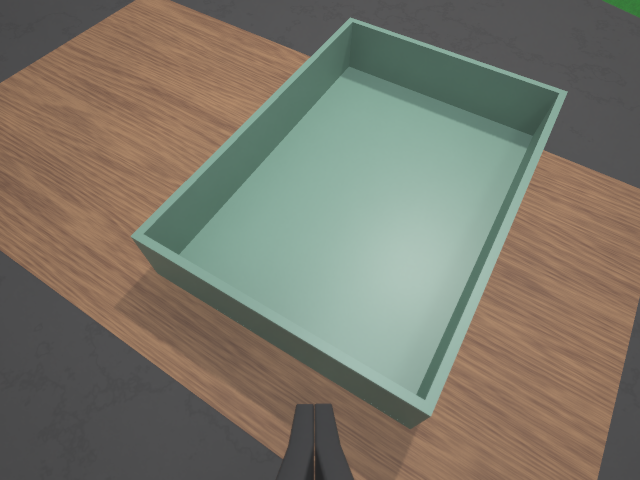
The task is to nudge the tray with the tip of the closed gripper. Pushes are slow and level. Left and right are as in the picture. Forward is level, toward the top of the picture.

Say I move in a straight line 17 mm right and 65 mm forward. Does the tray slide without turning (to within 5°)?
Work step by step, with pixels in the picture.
The push goes from (314, 429) to (352, 273).
In the picture, it goes mostly up.
The center of mass is at (371, 186). Projected to the push's height, it's at (375, 165).
The push's line passes through the center of mass.
Pushing up, through the center of mass, slides it with almost no turn.
Answer: Yes.
